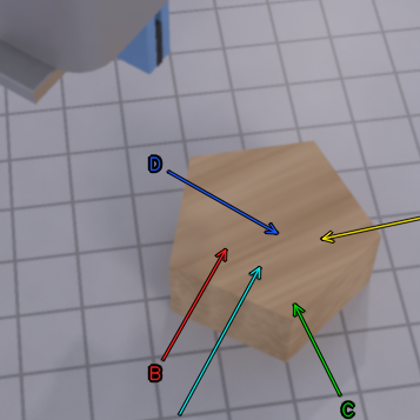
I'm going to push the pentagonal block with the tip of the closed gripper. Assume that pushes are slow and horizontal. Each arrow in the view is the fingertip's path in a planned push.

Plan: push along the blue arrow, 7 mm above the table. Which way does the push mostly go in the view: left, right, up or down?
right

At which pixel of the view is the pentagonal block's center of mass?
(267, 245)

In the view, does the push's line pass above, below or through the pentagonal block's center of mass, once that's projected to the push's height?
Above it

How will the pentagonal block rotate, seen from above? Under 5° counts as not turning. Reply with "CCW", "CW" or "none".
CW
